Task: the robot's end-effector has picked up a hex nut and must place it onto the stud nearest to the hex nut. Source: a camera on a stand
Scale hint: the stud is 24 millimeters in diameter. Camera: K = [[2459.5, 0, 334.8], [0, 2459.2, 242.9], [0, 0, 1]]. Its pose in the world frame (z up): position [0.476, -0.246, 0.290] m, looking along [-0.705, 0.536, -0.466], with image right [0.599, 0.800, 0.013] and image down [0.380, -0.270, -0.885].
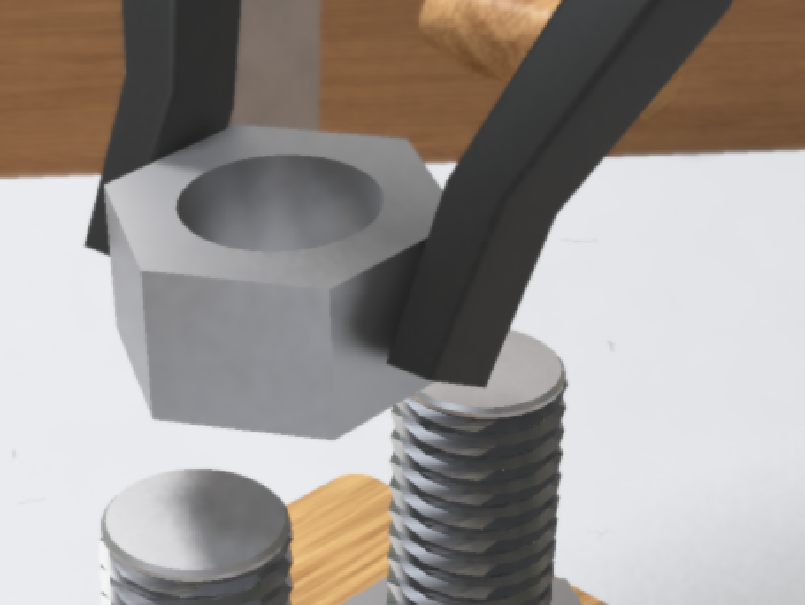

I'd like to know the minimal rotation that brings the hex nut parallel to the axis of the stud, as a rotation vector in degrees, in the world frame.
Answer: [-3, 1, 0]
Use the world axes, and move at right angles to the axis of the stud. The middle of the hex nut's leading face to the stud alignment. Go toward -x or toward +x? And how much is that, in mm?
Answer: 4.5 mm +x
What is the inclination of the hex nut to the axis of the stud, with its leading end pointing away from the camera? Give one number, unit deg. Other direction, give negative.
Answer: 1
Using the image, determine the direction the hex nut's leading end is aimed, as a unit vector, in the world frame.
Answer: [0.01, 0.05, -1.00]
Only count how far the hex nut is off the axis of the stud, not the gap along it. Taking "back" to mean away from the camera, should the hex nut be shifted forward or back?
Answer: forward
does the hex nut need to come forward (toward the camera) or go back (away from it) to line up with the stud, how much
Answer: forward, 13.3 mm
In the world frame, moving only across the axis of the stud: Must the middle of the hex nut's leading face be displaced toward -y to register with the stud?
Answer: Yes
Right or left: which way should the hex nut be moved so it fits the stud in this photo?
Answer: left
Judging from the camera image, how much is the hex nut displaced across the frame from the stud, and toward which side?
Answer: 11.3 mm toward the right
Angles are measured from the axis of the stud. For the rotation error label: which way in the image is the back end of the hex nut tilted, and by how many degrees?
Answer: Left, 3°
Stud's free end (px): [195, 517]
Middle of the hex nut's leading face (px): [287, 348]
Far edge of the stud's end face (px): [196, 468]
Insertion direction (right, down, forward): [-0.01, 0.88, 0.47]
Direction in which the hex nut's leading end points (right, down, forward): [0.03, 0.88, 0.48]
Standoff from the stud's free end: 15.9 mm
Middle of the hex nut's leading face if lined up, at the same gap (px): [193, 405]
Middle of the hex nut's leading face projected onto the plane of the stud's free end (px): [286, 457]
